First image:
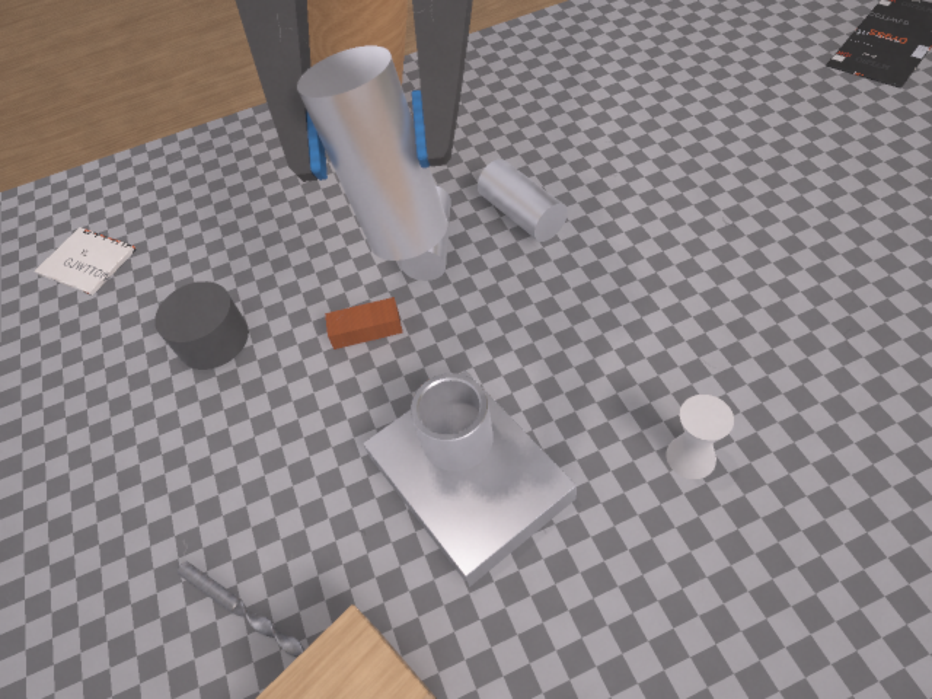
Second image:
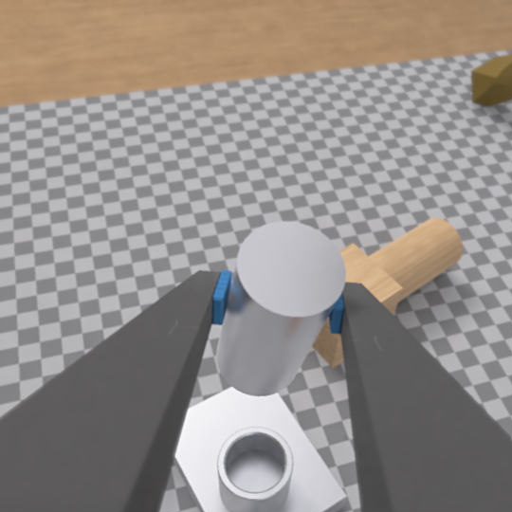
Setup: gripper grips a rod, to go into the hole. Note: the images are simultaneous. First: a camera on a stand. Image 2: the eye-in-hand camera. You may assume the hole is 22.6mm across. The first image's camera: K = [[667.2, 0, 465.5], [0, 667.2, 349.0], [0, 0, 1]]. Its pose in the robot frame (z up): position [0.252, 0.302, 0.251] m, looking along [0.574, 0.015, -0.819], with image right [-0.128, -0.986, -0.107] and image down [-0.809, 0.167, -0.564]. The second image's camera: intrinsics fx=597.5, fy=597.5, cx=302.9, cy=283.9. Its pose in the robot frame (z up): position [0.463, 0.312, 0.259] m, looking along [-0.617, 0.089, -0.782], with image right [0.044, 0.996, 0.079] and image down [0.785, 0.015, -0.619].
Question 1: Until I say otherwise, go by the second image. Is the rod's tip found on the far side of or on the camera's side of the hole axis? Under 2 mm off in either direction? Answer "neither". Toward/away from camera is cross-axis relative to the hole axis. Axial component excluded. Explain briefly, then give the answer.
The second image: tip at [258, 356], hole at [255, 461]
The first image: tip at [408, 233], hole at [448, 405]
Let g be the gap along the axis, d the offset away from the second image's camera, and s the offset to the right in the second image
s ≈ -0.4 mm
In the second image it looks 26.3 mm out along the axis: 0.37 g + 0.93 d = 26.3
In the first image it looks 47.3 mm out along the axis: 0.51 g - 0.85 d + 0.12 s = 47.3
Solving: g = 84.2 mm, d = -5.2 mm
Answer: Camera's side
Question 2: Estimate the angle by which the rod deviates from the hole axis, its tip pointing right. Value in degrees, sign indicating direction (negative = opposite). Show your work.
Tip at [258, 356]
30 mm back along its center line: [278, 303]
If it were straight, that would be at [261, 285]
The difference has a component of 18.0 px right
At about 4.55 px/mm, that's 18.0 / 4.55 = 4.0 mm
Its upper end leans asin(4.0 / 30) = 8° that way, so its tip points left
Answer: -8
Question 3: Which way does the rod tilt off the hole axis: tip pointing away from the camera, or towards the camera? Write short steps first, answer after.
Tip at [258, 356]
30 mm back along its center line: [278, 303]
If it were straight, that would be at [261, 285]
The difference has a component of 15.8 px towards the camera
At about 3.61 px/mm, that's 15.8 / 3.61 = 4.4 mm
Its upper end leans asin(4.4 / 30) = 8° that way, so its tip points away from the camera
Answer: Away
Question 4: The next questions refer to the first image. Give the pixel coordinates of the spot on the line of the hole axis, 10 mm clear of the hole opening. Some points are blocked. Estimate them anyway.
[445, 391]
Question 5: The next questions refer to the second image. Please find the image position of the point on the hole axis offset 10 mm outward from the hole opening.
[255, 451]
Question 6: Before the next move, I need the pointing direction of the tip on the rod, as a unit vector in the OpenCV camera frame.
[-0.21, 0.49, 0.85]
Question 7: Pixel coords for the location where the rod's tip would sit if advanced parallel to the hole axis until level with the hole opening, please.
[253, 475]
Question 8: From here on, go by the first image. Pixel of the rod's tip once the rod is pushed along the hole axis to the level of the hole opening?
[448, 393]
